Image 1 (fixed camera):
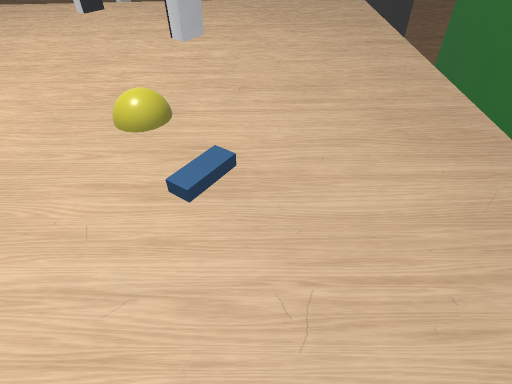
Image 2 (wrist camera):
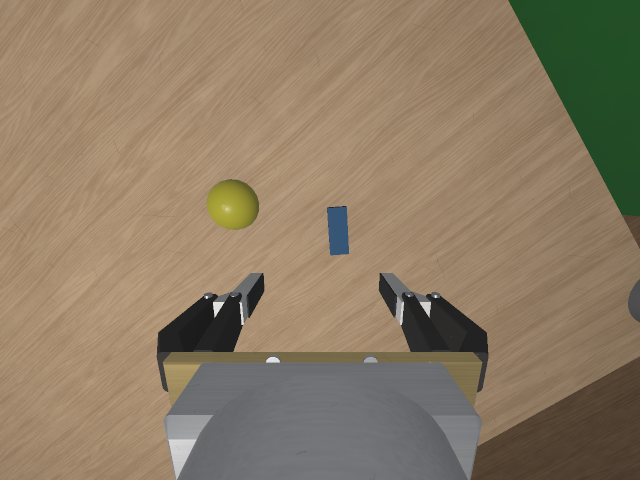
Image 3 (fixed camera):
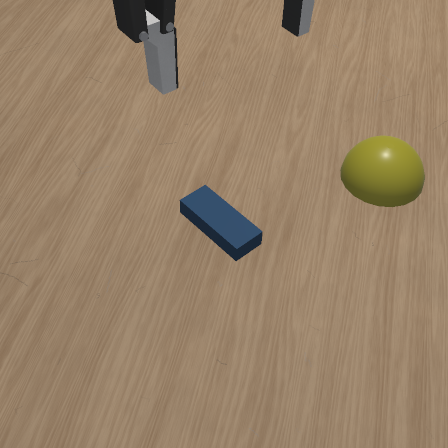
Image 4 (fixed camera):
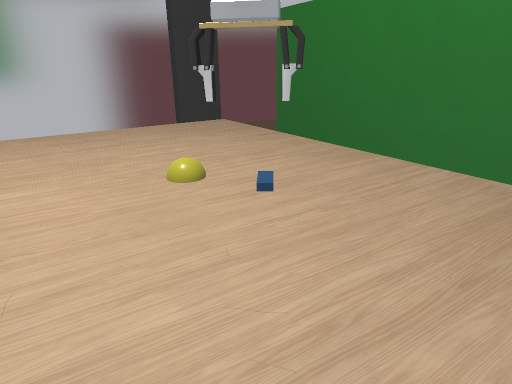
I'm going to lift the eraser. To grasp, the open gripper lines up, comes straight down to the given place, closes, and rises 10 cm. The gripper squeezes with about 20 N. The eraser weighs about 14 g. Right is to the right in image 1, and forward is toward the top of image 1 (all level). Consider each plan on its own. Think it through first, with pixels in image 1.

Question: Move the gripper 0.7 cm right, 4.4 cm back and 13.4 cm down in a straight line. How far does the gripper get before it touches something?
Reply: Path of the gripper's tip: (133, 21) to (172, 229)
Height above the table: 12.0 cm to -1.4 cm
After 12.8 cm, a finger hits the table at (141, 184).
Answer: About 12.8 cm

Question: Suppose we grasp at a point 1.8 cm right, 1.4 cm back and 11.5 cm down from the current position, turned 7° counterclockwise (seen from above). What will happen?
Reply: Open fingertips: (150, 167) and (234, 204)
Their height above the table: 0.5 cm
Way in: clear.
The fingers overlap it by 0.7 cm from their tips.
Width at the pads: 2.3 cm
Once gripped, the pads press on it head-on.
Weight: about 14 g
Center of mass: (203, 171), 1.8 cm horizontally from the middle of where it's gripped
The pads can hold that.
Answer: It's held firmly, and lifts cleanly.
